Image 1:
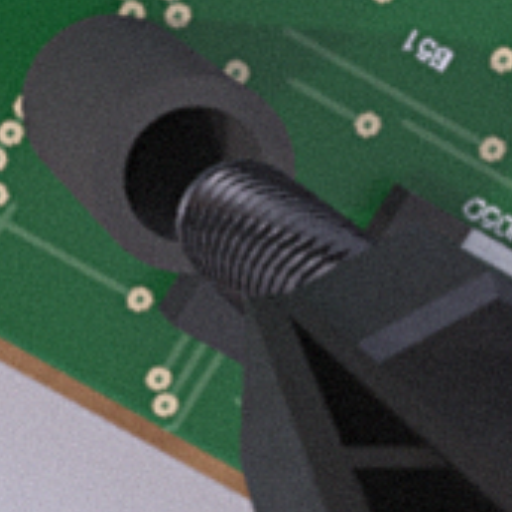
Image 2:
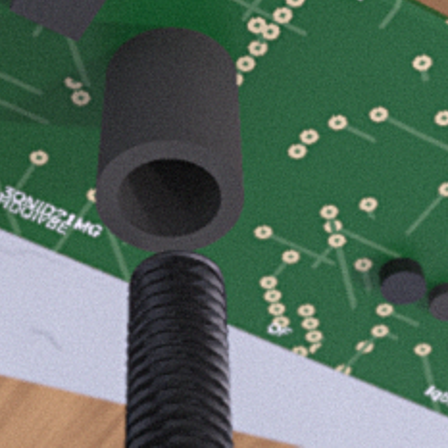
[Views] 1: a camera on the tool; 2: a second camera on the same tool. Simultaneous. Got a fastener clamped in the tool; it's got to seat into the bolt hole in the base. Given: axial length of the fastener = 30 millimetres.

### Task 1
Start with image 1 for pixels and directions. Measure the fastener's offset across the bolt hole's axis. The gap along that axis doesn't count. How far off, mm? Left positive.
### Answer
1 mm
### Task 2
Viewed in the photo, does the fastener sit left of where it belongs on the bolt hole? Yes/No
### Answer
Yes
